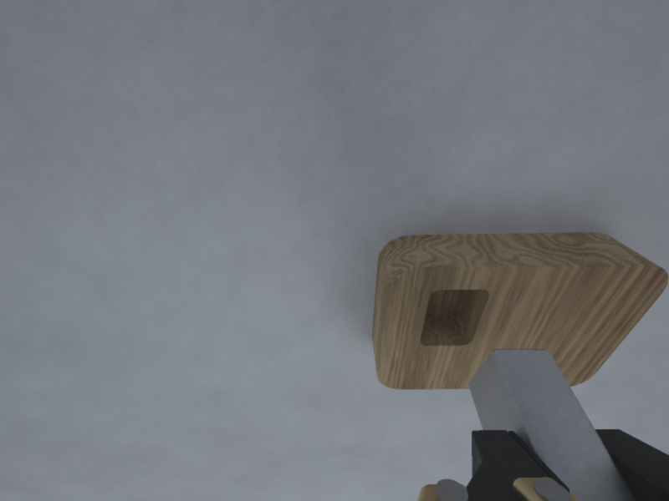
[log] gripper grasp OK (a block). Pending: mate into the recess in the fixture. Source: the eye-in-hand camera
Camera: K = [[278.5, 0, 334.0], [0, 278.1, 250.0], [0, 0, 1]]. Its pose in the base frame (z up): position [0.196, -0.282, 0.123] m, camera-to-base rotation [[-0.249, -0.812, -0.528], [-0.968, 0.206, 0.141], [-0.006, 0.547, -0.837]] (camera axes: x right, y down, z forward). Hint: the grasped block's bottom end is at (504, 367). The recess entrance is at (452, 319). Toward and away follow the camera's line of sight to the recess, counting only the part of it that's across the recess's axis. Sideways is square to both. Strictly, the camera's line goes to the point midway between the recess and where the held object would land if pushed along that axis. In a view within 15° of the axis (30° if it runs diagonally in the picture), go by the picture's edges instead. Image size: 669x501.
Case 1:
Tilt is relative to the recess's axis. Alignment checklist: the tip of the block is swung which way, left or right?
right

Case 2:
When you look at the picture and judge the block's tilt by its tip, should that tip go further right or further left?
The tip should go further left.

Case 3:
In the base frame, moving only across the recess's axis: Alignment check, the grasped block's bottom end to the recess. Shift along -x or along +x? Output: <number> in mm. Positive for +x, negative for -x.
2.9

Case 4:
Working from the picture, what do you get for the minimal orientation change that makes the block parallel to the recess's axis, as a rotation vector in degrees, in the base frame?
[3, 10, 0]

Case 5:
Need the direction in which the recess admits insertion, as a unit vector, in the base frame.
[0.00, 0.00, -1.00]

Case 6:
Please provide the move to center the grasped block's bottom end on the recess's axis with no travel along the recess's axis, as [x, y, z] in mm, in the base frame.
[2.9, 8.1, 0.0]

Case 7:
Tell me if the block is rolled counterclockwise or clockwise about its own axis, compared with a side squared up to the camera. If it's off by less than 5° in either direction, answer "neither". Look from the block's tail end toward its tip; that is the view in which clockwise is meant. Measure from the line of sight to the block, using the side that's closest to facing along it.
Clockwise

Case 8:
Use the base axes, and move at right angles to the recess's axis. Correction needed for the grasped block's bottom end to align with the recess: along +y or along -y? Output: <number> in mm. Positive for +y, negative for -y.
8.1

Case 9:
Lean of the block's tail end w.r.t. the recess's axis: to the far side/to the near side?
Far side

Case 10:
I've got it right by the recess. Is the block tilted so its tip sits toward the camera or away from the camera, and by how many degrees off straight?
Tip toward the camera, 8°

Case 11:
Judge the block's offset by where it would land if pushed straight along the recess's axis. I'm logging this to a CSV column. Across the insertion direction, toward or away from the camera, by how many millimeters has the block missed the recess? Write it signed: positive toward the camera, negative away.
-5.1

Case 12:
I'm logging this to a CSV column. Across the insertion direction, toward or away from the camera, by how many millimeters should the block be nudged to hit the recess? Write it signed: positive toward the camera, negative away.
5.1

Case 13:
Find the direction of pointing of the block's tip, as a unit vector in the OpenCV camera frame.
[0.01, -0.68, 0.73]

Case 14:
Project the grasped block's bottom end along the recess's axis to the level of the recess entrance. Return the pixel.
(478, 321)

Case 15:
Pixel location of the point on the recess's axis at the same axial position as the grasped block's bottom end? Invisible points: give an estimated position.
(473, 365)
